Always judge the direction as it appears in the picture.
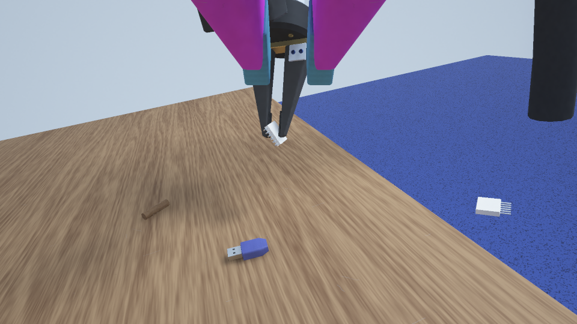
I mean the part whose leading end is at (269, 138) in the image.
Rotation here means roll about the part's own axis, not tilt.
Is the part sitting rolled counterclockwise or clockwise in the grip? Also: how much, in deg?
29° counterclockwise
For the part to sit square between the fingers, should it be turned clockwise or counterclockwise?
Clockwise
